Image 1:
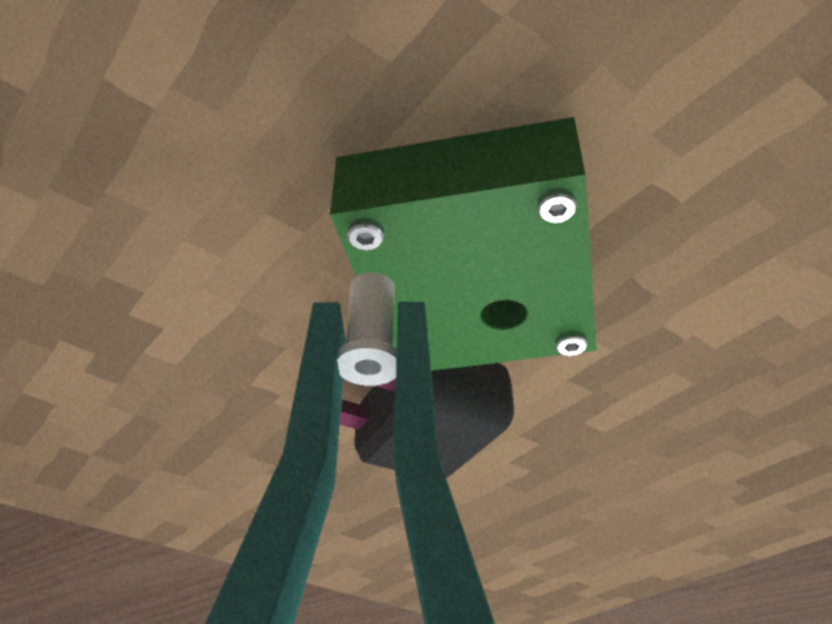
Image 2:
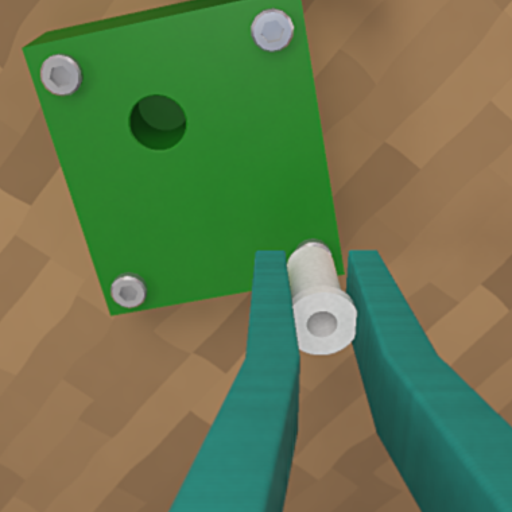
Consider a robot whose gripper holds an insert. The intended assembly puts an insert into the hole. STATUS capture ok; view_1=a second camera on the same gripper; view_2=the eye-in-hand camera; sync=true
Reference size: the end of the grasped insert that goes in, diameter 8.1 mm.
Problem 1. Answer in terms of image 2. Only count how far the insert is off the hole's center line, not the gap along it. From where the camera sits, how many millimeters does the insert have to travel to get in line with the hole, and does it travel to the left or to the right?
26.8 mm, to the left

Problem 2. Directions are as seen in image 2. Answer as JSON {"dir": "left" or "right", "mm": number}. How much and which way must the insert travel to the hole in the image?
{"dir": "left", "mm": 26.8}

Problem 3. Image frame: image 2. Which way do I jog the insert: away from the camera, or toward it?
toward
